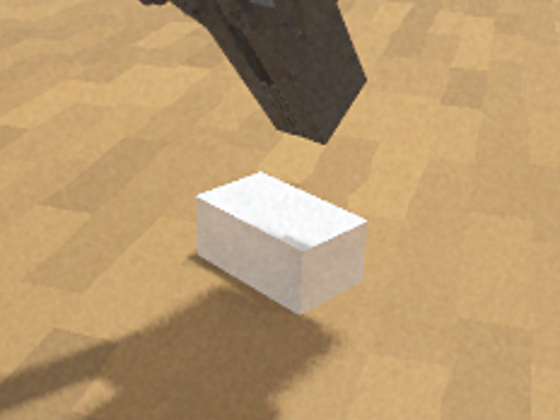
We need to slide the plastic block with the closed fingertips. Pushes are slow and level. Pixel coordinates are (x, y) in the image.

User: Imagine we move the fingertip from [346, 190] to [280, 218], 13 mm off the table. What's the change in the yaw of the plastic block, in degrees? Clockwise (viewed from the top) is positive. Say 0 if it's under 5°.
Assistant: -6
